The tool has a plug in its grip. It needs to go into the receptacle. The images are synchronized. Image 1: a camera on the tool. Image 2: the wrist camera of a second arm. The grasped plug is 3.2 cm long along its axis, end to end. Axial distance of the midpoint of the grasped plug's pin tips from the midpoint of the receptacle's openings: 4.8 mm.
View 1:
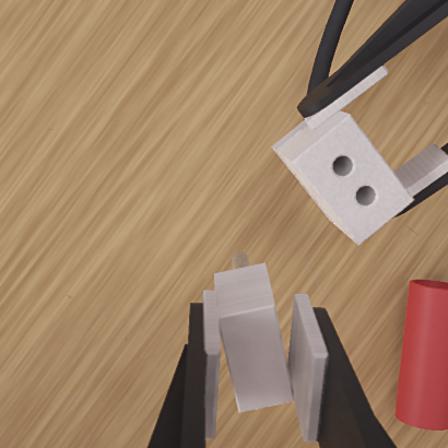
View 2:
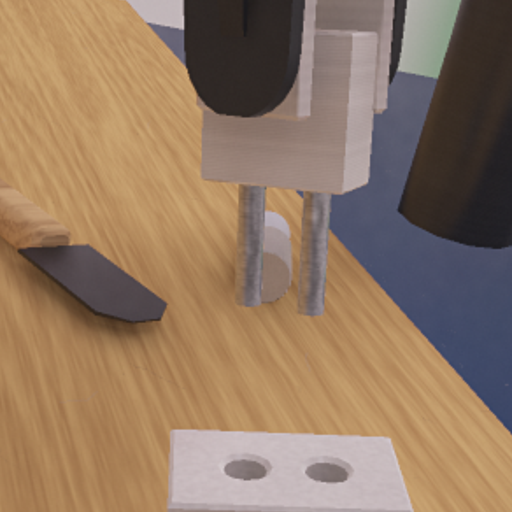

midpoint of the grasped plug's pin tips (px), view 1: [244, 277]
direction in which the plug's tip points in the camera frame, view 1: [-0.05, -0.28, 0.96]
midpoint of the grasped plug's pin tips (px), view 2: [278, 307]
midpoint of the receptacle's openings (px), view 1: [355, 181]
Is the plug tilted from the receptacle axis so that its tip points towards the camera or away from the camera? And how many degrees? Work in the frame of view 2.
towards, 7 degrees
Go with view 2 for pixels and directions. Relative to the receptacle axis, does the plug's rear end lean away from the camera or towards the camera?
away
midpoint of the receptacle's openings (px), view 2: [286, 467]
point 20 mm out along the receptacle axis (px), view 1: [389, 201]
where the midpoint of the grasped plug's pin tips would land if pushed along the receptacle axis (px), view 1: [240, 270]
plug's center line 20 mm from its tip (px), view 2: [287, 136]
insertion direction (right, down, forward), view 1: [-0.13, -0.18, 0.97]
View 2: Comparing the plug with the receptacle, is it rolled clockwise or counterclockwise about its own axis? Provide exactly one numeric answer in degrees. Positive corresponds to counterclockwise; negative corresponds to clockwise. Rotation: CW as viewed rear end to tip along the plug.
-26
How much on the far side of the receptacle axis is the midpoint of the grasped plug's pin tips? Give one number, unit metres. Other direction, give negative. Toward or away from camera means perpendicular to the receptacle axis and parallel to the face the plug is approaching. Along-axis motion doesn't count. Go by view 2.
0.0291
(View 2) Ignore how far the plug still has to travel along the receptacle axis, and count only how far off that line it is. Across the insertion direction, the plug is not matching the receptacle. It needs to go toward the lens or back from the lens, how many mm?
Toward the lens, 29.1 mm.
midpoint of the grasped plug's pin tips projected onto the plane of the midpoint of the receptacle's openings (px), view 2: [275, 345]
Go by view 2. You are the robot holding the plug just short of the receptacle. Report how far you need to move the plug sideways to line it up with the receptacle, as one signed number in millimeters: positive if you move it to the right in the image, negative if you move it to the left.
+2.3 mm
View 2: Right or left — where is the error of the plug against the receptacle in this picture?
Left
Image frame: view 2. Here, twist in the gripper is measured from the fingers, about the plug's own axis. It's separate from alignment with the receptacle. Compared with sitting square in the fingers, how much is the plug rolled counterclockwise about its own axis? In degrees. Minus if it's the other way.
15
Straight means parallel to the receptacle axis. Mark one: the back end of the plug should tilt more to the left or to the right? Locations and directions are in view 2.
right
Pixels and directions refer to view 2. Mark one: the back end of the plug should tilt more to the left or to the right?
right
